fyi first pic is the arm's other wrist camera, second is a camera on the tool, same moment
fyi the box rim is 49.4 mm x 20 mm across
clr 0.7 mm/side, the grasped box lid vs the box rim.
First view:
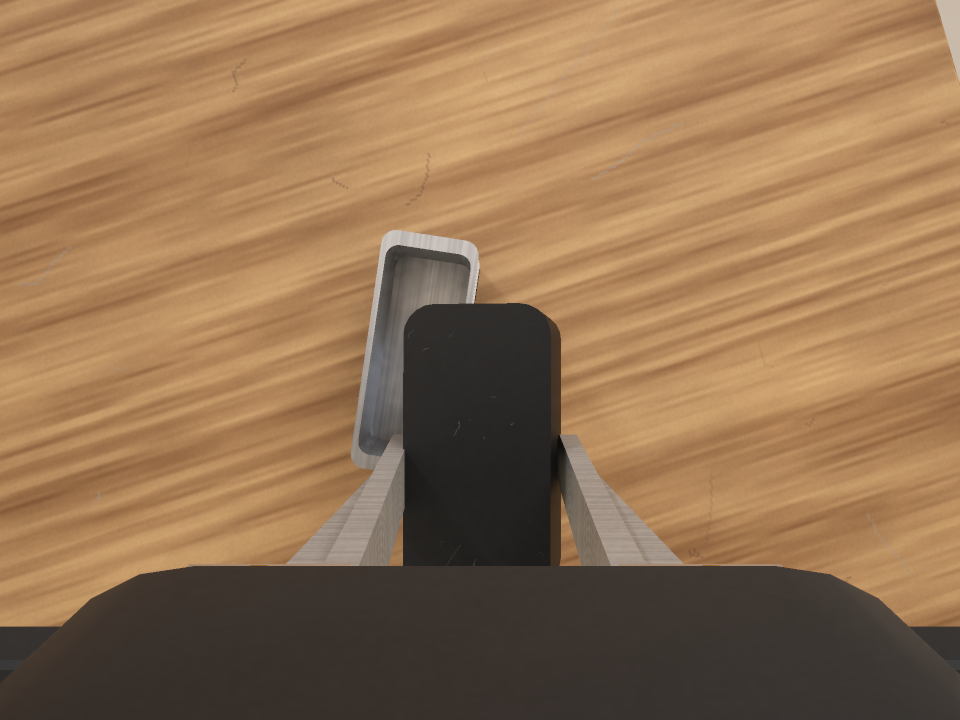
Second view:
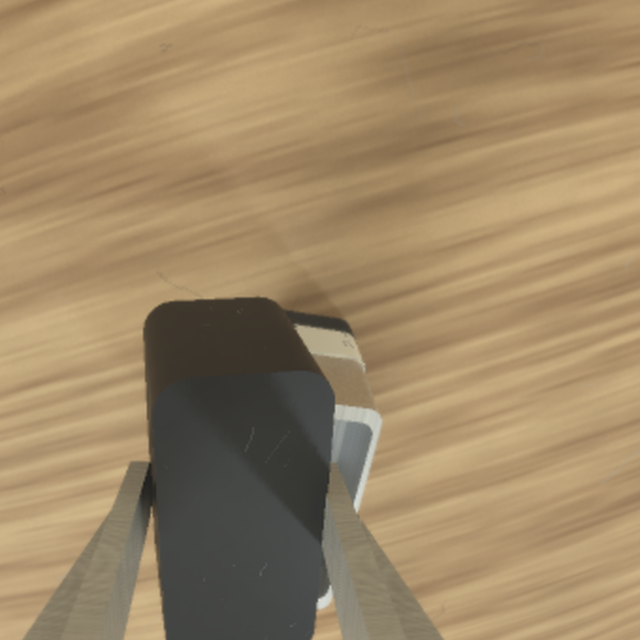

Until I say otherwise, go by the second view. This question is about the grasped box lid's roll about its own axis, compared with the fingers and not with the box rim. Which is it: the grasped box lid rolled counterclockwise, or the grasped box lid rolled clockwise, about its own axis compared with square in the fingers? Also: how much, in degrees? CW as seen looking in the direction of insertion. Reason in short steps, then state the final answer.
Across its leading end, its midline runs from (148, 443) to (282, 433)
Square in the fingers, that would run from (148, 443) to (282, 433)
So it's rolled about 0°
Final answer: 0 degrees

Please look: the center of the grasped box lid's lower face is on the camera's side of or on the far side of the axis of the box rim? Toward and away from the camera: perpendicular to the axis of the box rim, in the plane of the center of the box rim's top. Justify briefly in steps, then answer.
Leading end at (216, 438), box rim at (306, 514)
Gap along the axis ≈ 3.0 mm
Pushed straight on, it lands at (216, 431)
Its miss has a component of 86.6 px towards the camera
Scale that way ≈ 4.44 px/mm
Offset = 86.6 / 4.44 = 19.5 mm
Final answer: camera's side

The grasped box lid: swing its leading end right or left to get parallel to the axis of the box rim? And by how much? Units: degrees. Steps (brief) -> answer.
Leading end at (216, 438)
20 mm back along its center line: (233, 501)
If it were straight, that would be at (211, 498)
The difference has a component of 21.8 px right
At about 6.35 px/mm, that's 21.8 / 6.35 = 3.4 mm
Its rear end leans asin(3.4 / 20) = 10° that way, so its leading end points left
Final answer: right, 10 degrees

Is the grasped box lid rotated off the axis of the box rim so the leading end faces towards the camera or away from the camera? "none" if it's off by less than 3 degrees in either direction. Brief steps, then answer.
Leading end at (216, 438)
20 mm back along its center line: (233, 501)
If it were straight, that would be at (211, 498)
The difference has a component of 4.4 px away from the camera
At about 5.26 px/mm, that's 4.4 / 5.26 = 0.8 mm
Its rear end leans asin(0.8 / 20) = 2° that way, so its leading end points towards the camera
Final answer: none

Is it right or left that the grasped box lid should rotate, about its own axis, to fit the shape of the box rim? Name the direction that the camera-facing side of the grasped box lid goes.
right
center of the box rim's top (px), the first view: (414, 354)
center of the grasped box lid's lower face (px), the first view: (500, 447)
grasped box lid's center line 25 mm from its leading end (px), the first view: (480, 463)
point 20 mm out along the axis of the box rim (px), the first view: (406, 357)
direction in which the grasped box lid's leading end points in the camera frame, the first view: [0.15, 0.00, 0.99]
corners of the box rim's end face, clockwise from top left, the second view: (279, 396), (385, 411), (327, 610), (236, 600)
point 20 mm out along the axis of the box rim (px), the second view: (313, 578)
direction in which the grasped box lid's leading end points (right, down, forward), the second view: [-0.15, -0.34, 0.93]
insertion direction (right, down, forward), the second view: [0.03, -0.32, 0.95]
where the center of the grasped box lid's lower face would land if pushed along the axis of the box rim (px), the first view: (499, 445)
